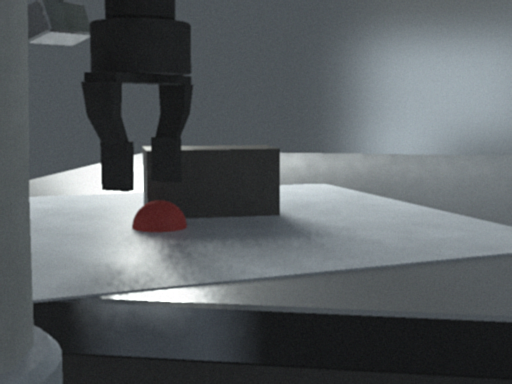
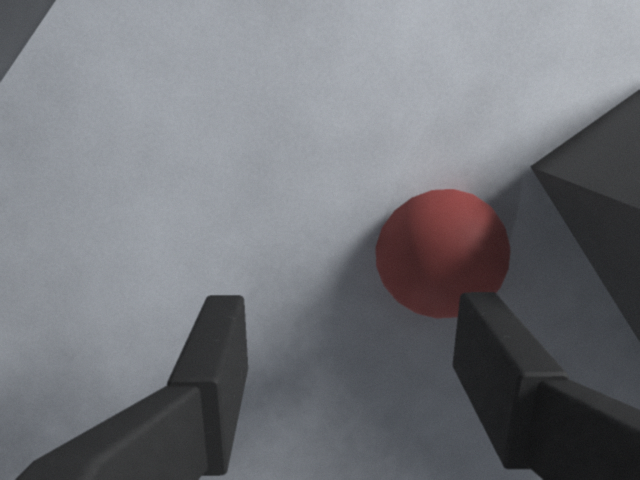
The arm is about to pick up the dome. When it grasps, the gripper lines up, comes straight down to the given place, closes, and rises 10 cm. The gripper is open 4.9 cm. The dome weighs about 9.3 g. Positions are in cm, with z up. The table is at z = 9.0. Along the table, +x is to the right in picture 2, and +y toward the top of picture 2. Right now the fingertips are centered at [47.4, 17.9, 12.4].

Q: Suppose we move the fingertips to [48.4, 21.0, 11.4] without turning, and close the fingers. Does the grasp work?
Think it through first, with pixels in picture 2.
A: Open fingertips: [288, 194] and [498, 192]
Their height above the table: 2.4 cm
Way in: clear.
Between the pads: nothing. They close 1.2 cm short of it.
Answer: No.
